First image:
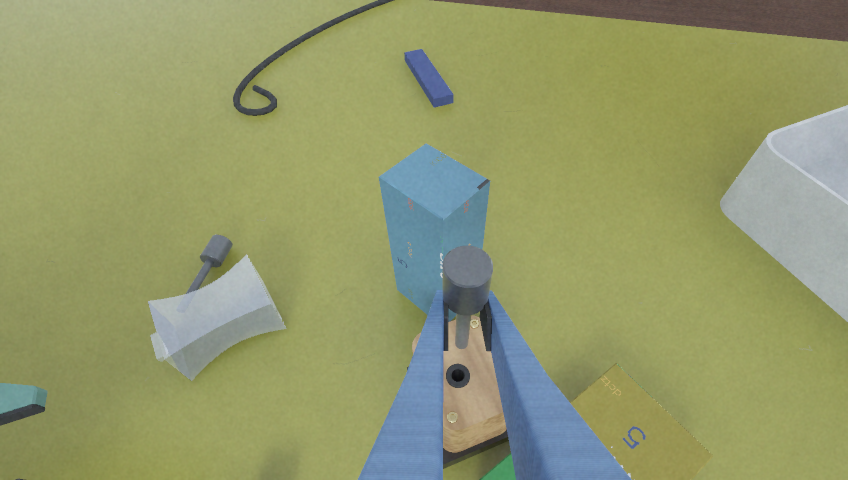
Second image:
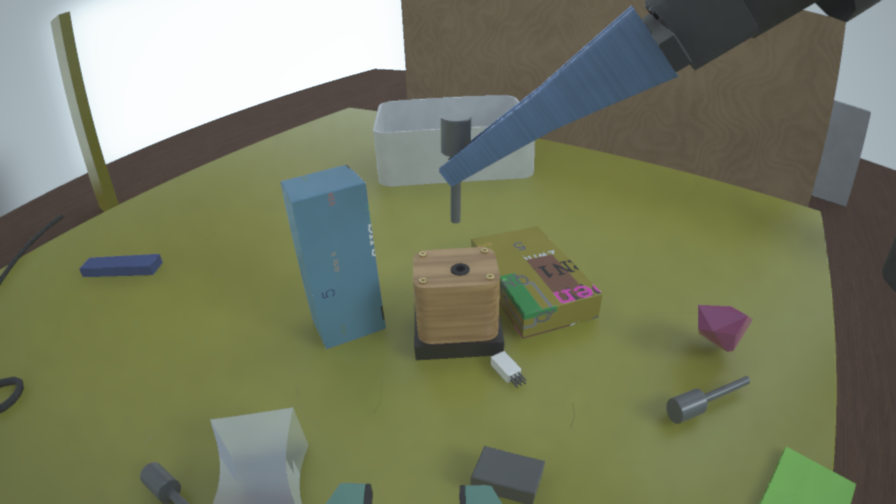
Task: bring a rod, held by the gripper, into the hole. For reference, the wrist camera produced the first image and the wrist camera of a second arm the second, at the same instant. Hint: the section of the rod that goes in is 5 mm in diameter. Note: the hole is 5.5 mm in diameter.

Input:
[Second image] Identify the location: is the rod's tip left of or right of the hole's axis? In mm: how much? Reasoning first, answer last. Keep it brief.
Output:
Bottom at (455, 221), hole at (460, 268)
Gap along the axis ≈ 27.2 mm
Pushed straight in, it lands at (457, 266)
Its miss has a component of 2.8 px left
Scale that way ≈ 1.89 px/mm
Offset = 2.8 / 1.89 = 1.5 mm
=> Left, 1.5 mm
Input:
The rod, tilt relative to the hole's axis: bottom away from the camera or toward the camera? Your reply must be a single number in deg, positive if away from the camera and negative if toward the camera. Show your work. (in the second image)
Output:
Bottom at (455, 221)
50 mm back along its center line: (455, 126)
If it were straight, that would be at (452, 125)
The difference has a component of 0.4 px toward the camera
At about 0.63 px/mm, that's 0.4 / 0.63 = 0.6 mm
Its back end leans asin(0.6 / 50) = 1° that way, so its bottom points away from the camera
=> 1
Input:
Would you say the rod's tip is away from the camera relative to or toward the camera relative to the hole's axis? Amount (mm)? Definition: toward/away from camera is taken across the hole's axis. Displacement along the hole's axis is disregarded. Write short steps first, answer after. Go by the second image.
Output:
The second image: bottom at (455, 221), hole at (460, 268)
The first image: bottom at (461, 343), hole at (457, 374)
Let g be the gap along the axis, d the offset away from the second image's camera, and s the offset to the right in the second image
s ≈ -1.5 mm
In the second image it looks 23.3 mm out along the axis: 0.83 g + 0.56 d = 23.3
In the first image it looks 0.6 mm across the axis (right is positive): 0.91 d + 0.41 s = 0.6
Solving: g = 27.2 mm, d = 1.3 mm
=> Away, 1.3 mm
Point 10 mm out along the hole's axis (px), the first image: (458, 365)
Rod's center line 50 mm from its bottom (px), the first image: (467, 273)
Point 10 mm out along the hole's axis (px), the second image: (459, 252)
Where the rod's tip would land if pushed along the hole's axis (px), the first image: (459, 370)
